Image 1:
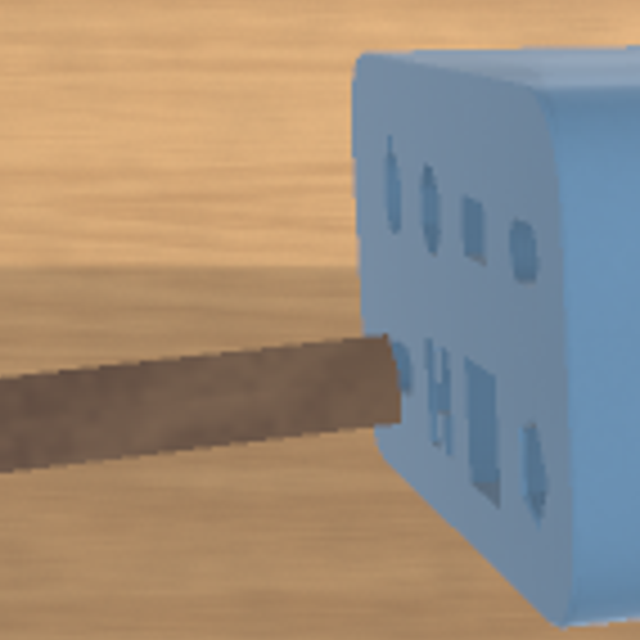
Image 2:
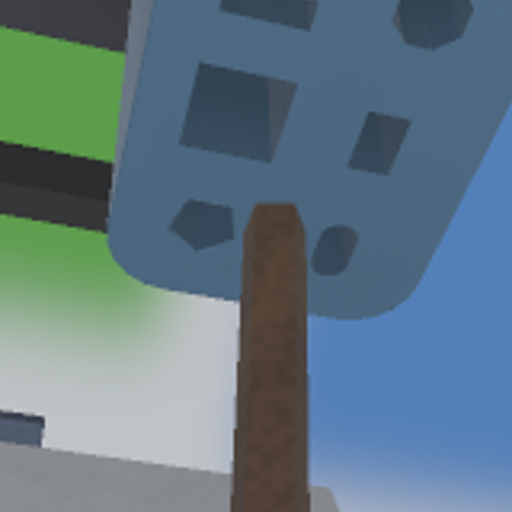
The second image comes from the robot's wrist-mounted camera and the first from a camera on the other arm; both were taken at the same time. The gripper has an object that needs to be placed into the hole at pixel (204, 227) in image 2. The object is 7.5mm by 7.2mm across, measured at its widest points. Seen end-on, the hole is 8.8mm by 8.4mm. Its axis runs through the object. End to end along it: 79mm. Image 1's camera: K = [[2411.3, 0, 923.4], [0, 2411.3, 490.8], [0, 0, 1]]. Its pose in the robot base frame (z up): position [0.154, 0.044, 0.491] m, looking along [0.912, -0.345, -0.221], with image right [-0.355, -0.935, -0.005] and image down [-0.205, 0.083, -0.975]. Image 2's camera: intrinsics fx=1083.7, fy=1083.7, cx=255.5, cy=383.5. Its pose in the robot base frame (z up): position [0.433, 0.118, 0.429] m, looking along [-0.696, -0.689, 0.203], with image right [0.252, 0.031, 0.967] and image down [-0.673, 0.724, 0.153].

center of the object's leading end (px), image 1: (392, 380)
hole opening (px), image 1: (532, 470)
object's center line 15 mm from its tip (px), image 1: (208, 402)
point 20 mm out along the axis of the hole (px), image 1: (283, 492)
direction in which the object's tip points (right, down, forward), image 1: [0.92, -0.14, 0.36]
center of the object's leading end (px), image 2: (275, 224)
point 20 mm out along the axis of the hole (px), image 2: (202, 337)
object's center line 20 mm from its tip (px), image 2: (273, 341)
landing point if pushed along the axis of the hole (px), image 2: (272, 176)
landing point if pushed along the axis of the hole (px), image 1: (500, 372)
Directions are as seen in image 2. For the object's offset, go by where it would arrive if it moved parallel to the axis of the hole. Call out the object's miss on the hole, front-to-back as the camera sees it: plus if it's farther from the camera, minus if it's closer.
-8.1 mm
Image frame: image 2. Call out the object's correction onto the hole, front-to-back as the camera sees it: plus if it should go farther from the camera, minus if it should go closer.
+8.1 mm
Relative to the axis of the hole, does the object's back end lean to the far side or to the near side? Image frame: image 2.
near side
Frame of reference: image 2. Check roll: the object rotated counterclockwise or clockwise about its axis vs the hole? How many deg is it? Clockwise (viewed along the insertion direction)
15 deg counterclockwise
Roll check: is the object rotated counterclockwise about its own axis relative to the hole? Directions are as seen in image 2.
yes
